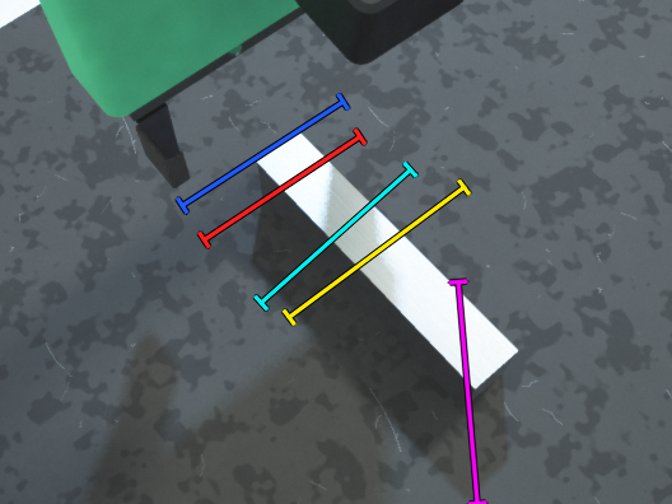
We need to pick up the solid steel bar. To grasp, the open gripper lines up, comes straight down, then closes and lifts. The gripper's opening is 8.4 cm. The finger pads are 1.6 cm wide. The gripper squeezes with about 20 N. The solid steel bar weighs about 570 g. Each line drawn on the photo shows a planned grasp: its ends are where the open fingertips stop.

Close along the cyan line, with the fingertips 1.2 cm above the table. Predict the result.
It's held firmly, and lifts cleanly.
